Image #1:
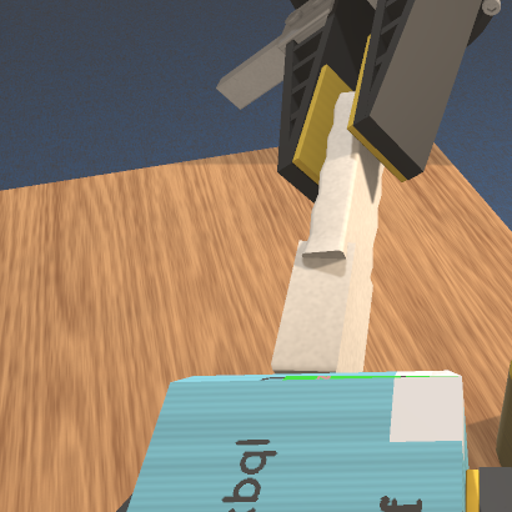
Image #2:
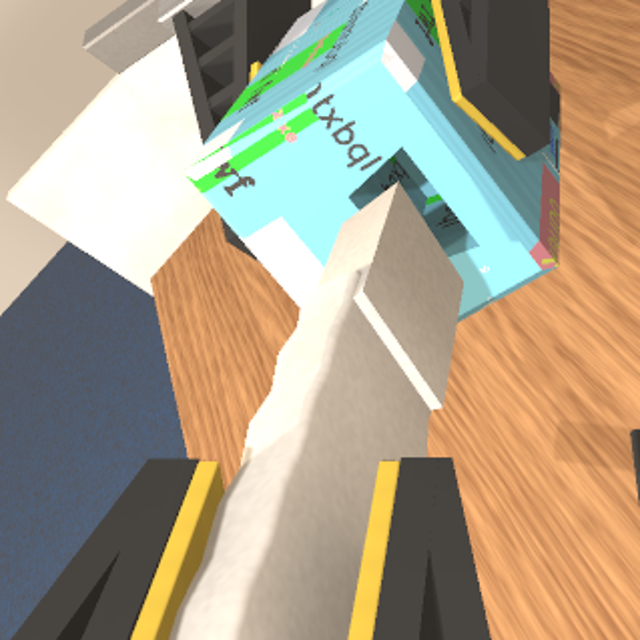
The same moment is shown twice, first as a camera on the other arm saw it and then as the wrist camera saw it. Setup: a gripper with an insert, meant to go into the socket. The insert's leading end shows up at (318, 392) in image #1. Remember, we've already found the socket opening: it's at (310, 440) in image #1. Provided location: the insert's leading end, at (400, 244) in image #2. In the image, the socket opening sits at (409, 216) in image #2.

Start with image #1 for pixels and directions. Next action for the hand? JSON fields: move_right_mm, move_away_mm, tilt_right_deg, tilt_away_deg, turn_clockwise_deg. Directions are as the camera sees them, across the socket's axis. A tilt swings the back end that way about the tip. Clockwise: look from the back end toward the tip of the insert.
{"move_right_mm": 0.0, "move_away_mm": 0.1, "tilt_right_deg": 0, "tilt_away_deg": 0, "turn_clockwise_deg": -6}
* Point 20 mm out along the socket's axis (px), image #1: (333, 302)
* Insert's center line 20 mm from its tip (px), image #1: (339, 267)
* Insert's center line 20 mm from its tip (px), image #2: (365, 366)
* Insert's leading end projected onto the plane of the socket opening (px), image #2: (409, 215)
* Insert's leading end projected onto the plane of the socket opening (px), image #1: (310, 439)
